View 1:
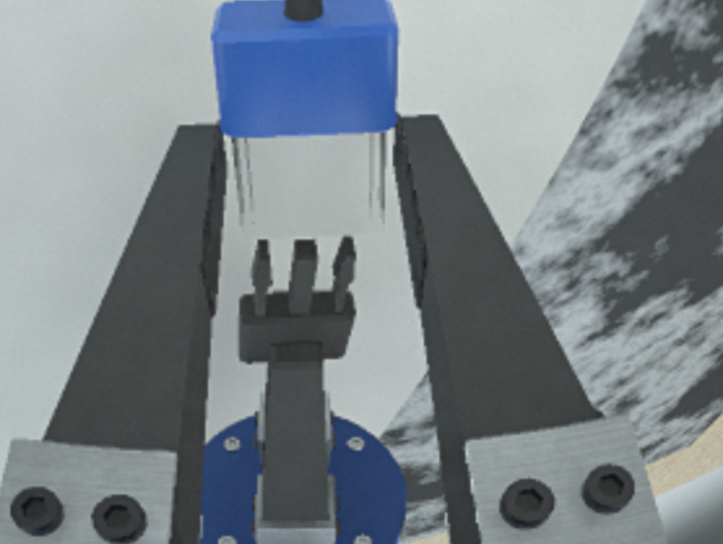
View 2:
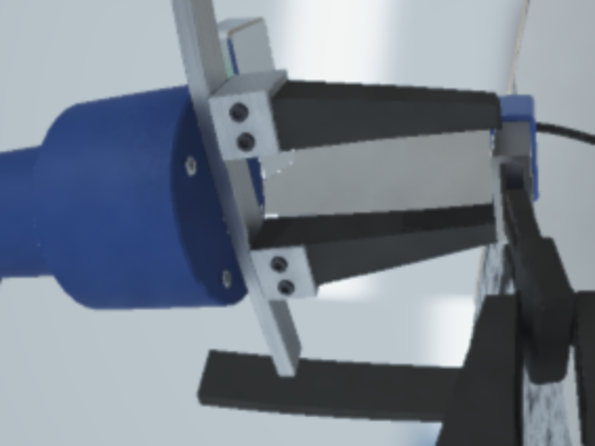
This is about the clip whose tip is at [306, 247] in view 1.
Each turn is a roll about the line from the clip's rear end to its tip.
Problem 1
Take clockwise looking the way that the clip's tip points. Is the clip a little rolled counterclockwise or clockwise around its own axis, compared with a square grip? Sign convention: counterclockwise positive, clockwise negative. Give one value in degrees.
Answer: -6

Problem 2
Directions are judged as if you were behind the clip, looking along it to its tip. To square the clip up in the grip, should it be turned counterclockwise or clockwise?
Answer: Counterclockwise

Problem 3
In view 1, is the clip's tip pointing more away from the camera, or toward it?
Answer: Toward

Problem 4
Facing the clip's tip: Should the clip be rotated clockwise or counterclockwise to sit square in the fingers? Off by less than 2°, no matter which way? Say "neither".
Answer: Clockwise
